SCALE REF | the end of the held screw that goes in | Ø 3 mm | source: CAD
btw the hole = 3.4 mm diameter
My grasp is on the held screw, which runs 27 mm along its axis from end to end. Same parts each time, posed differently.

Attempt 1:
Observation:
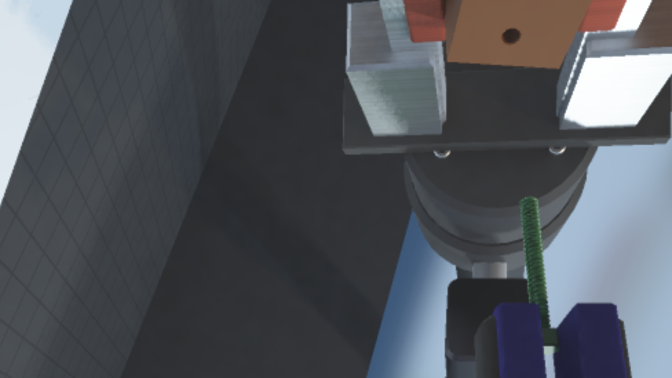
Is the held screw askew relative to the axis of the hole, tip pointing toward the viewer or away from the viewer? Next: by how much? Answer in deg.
0°

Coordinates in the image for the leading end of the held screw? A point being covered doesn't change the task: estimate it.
(528, 201)

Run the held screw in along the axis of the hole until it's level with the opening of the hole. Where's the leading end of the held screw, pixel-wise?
(511, 32)

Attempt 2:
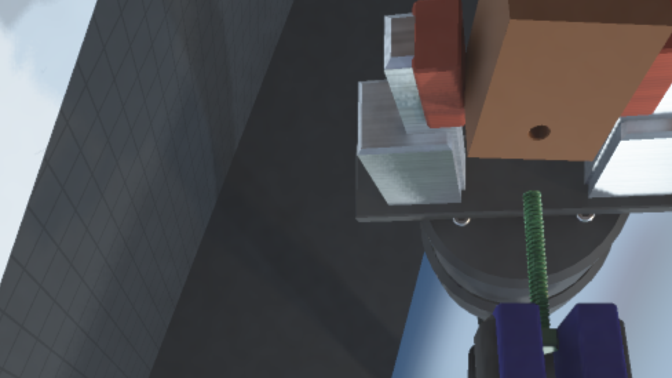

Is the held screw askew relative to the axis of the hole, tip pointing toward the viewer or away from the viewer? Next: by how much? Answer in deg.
5° toward

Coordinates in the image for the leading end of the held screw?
(531, 194)

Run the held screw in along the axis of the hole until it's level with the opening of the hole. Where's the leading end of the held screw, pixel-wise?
(525, 136)

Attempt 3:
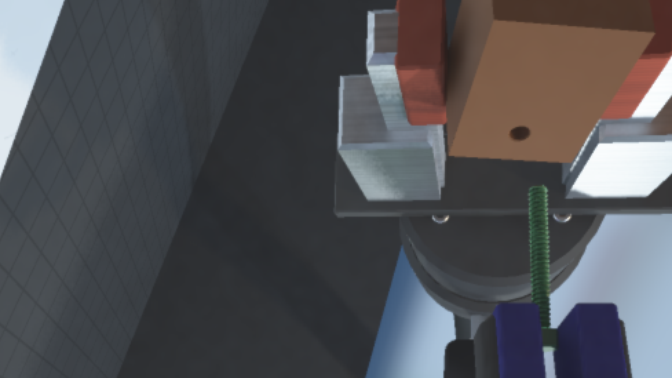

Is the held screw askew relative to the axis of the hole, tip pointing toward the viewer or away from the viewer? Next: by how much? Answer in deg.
8° toward

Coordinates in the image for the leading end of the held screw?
(537, 188)

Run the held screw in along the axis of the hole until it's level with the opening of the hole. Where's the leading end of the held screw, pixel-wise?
(531, 128)

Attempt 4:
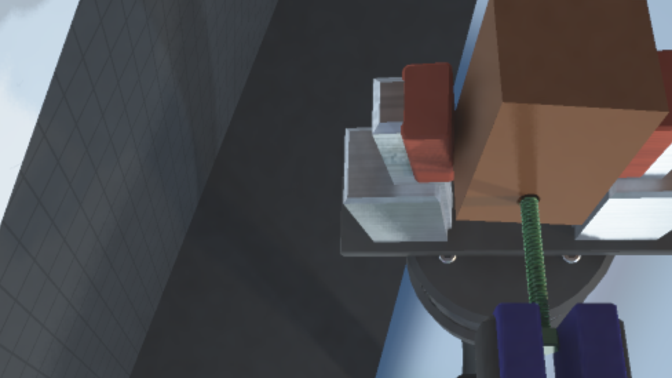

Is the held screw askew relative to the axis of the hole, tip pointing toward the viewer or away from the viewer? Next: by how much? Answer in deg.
0°

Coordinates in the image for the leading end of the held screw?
(528, 201)

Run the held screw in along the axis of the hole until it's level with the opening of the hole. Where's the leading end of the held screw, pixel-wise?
(528, 200)
